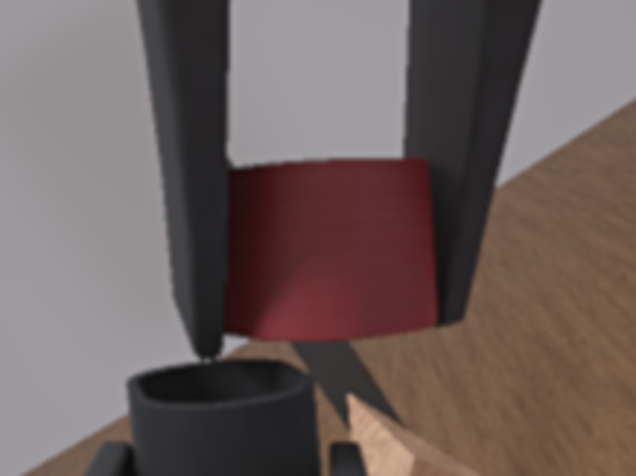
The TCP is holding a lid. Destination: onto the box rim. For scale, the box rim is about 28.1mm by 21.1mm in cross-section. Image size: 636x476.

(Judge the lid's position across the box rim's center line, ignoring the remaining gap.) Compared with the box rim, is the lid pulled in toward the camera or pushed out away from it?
Pushed out
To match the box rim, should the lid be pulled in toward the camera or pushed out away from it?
Pulled in
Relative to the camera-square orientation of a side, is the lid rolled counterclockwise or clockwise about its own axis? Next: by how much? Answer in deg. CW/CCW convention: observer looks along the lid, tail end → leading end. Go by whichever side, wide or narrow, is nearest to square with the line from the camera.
35° counterclockwise
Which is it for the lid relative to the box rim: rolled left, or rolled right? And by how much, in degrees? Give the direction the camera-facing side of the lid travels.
18° right
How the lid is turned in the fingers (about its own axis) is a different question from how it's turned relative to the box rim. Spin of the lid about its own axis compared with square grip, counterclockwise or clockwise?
counterclockwise
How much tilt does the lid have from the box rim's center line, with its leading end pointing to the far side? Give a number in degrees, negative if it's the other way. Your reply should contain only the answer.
-3
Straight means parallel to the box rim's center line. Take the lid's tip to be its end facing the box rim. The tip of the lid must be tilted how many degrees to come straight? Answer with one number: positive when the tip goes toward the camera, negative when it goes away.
-3°
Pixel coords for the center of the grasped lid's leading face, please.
(317, 327)
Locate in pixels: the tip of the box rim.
(216, 380)
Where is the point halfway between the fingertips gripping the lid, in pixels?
(317, 319)
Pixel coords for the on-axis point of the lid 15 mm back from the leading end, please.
(312, 216)
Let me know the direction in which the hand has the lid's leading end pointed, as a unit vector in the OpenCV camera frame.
[0.05, 1.00, -0.02]
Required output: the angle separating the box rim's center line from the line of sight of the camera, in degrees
78
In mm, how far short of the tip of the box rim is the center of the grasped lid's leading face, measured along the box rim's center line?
2.9 mm
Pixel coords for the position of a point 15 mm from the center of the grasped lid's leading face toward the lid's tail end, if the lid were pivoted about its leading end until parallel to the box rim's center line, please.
(308, 217)
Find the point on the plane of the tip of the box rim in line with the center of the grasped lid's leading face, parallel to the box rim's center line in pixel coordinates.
(319, 348)
